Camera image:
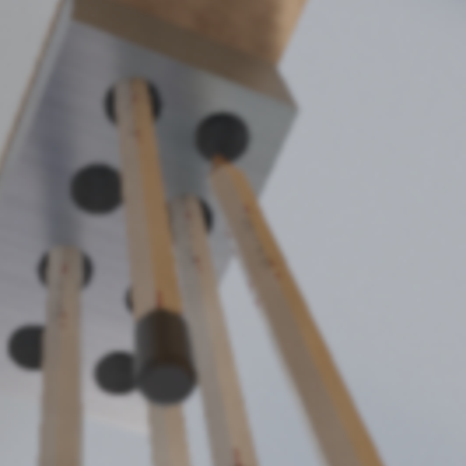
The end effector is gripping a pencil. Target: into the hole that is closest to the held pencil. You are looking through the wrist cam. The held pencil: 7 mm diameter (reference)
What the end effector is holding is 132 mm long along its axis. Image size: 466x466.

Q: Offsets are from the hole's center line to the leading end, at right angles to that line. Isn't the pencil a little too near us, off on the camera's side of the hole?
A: Yes
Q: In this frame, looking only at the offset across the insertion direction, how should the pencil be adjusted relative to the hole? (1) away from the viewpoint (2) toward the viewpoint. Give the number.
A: 1
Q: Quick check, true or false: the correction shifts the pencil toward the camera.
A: False
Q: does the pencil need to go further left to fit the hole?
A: no
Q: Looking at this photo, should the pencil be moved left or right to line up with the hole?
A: It should be moved right.
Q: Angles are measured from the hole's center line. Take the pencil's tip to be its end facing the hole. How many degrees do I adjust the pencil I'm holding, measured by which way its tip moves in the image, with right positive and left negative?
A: 3°
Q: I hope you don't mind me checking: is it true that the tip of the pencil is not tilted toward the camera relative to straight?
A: No
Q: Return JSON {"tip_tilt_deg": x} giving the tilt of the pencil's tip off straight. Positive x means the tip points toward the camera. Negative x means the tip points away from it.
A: {"tip_tilt_deg": 2}
